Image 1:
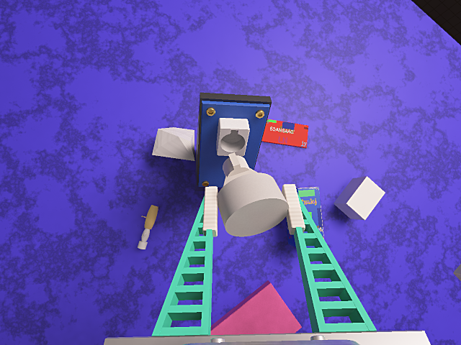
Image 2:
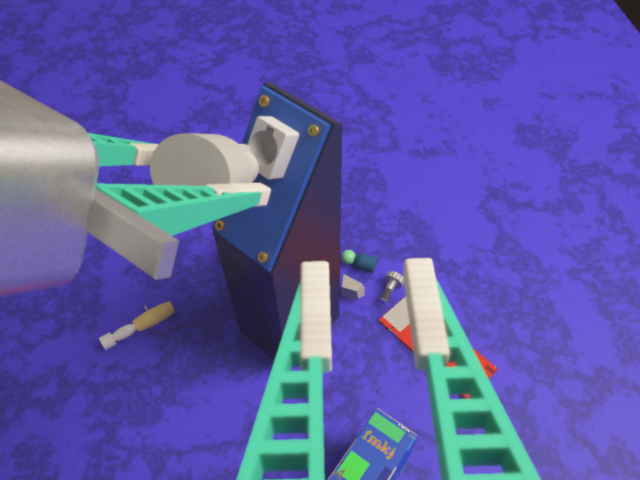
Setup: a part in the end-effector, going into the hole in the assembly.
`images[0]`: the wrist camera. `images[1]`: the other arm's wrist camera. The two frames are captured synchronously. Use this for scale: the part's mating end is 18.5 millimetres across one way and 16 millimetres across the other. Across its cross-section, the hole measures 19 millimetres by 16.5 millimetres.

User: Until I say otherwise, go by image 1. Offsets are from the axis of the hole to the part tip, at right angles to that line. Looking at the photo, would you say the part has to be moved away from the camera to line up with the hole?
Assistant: No
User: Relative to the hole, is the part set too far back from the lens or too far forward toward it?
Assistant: Too far back from the lens, 9.0 mm.
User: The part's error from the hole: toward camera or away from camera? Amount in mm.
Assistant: Away from camera, 9.0 mm.
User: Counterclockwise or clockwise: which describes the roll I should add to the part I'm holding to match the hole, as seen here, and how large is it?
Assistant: Clockwise, 16.5°.
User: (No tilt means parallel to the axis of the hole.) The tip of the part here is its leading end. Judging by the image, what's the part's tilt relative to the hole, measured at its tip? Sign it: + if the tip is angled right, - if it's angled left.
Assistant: -11.6°
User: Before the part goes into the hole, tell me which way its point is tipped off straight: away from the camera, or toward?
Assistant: Away
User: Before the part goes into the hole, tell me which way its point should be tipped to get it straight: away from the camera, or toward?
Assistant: Toward
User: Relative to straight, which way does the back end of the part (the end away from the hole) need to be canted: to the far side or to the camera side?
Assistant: Far side
